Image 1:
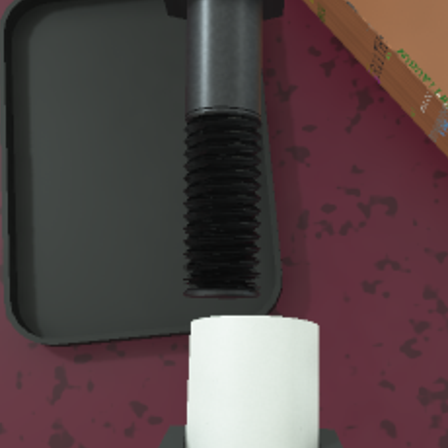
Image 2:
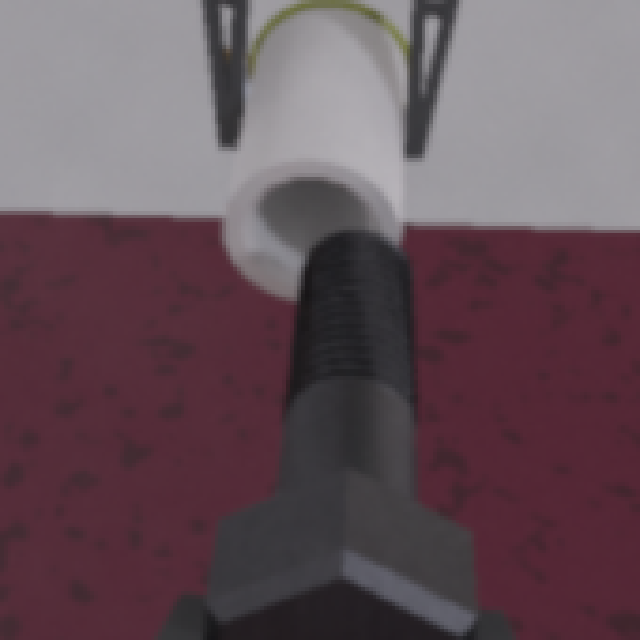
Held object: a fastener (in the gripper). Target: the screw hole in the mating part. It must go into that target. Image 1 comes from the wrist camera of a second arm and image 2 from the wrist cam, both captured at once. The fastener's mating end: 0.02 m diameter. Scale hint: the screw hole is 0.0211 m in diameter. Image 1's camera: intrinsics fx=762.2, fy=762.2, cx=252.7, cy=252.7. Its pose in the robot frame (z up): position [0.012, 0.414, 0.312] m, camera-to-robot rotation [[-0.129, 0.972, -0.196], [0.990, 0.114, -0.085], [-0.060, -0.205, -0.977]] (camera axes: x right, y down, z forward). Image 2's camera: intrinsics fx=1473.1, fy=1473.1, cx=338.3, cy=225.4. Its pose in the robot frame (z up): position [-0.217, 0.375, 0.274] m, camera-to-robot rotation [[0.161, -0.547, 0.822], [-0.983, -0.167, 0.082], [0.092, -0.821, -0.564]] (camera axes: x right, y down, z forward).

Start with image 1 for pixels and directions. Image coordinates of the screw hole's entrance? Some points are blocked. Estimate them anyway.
(254, 325)
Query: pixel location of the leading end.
(221, 297)
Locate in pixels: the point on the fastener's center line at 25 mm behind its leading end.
(222, 197)
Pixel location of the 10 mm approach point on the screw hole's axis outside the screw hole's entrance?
(255, 285)
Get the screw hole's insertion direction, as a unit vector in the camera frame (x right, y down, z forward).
[-0.02, 0.97, -0.24]
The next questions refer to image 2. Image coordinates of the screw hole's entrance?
(311, 234)
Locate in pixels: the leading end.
(356, 276)
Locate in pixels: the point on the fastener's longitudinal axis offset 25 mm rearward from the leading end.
(353, 356)
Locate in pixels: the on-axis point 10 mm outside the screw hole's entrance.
(307, 269)
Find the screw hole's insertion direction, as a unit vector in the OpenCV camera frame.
[0.06, -0.59, 0.80]
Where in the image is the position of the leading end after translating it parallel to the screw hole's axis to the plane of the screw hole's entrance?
(358, 250)
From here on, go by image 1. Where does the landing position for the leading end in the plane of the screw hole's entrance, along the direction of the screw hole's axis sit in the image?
(220, 326)
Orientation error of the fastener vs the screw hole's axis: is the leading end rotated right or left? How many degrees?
1° right
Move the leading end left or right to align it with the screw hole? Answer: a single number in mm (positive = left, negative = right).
-8
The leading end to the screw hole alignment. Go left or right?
Right
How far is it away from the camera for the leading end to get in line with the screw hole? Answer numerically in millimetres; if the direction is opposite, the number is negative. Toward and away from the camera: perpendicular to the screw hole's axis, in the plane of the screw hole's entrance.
-3
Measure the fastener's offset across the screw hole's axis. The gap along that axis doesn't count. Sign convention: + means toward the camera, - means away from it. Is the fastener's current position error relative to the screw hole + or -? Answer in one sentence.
The error is -.
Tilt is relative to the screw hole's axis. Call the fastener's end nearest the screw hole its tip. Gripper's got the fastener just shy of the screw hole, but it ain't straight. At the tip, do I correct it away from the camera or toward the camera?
Toward
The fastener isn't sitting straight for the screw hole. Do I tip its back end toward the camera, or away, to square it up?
Away
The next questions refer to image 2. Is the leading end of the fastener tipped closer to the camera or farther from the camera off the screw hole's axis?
Farther
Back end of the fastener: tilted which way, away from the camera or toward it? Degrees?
Toward the camera, 8°
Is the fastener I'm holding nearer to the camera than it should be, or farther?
It's farther than it should be.
